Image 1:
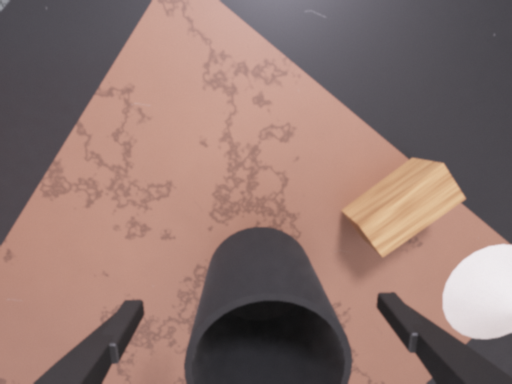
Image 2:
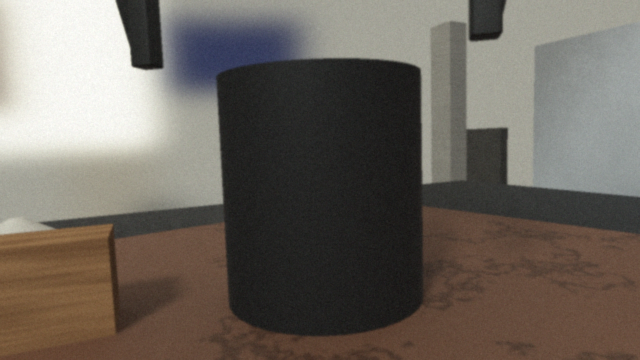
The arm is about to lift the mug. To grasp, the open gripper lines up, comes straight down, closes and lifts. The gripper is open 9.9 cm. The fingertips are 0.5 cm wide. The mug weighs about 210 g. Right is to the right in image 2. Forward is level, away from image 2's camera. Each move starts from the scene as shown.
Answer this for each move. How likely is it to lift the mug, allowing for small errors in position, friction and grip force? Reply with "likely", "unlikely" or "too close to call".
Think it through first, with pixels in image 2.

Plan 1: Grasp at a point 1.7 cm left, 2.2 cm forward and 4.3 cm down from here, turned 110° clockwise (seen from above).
Open fingertips: [135, 208] and [334, 175]
Their height above the table: 4.5 cm
Way in: a finger hits the mug at [342, 87].
Answer: unlikely

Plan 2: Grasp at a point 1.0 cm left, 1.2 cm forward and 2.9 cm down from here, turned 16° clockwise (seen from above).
Open fingertips: [173, 151] and [414, 146]
Their height above the table: 5.9 cm
Way in: clear.
The fingers overlap it by 2.7 cm from their tips.
They meet a corner or a slope.
That's too steep for friction to hold.
Answer: unlikely

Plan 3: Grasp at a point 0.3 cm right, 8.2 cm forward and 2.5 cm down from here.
Open fingertips: [224, 141] and [414, 135]
Their height above the table: 6.3 cm
Way in: clear.
The fingers overlap it by 1.1 cm from their tips.
Width at the pads: 1.1 cm
Once gripped, the pads press on it head-on.
Weight: about 210 g
Center of mass: [332, 201], 4.4 cm horizontally from the middle of where it's gripped
The pads can hold that.
Answer: likely
